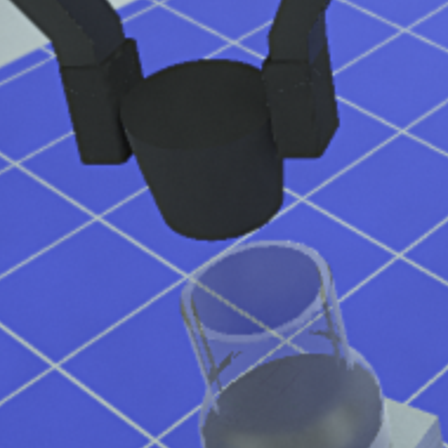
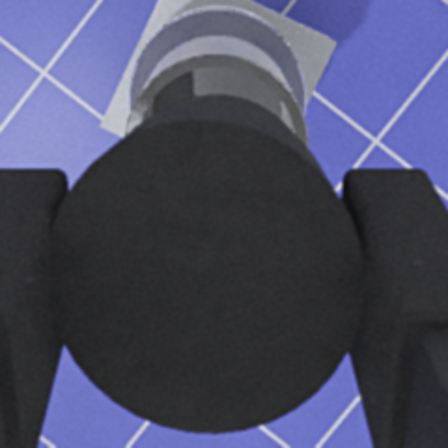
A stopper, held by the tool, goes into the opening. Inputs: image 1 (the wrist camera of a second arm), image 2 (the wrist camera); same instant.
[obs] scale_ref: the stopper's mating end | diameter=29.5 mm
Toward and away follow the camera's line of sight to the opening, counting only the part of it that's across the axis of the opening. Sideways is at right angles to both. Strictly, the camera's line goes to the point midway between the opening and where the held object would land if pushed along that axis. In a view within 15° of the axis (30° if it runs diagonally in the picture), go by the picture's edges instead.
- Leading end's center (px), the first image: (223, 200)
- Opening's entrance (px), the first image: (256, 288)
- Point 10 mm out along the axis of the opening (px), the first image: (247, 258)
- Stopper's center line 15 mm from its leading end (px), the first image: (211, 149)
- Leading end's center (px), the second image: (218, 185)
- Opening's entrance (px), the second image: (216, 146)
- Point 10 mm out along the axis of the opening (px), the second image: (215, 162)
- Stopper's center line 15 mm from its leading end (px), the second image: (211, 227)
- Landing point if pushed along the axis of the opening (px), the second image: (218, 130)
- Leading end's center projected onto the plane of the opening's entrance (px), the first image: (252, 297)
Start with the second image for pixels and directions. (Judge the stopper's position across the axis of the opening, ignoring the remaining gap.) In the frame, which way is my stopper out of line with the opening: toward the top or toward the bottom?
top
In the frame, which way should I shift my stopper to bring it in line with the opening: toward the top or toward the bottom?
bottom
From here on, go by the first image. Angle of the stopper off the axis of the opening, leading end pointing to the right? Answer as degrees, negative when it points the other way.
-3
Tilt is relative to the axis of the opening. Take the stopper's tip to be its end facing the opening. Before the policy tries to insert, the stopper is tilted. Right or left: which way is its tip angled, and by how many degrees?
Left, 3 degrees
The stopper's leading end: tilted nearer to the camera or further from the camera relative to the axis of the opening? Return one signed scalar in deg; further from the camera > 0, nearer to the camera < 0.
+2
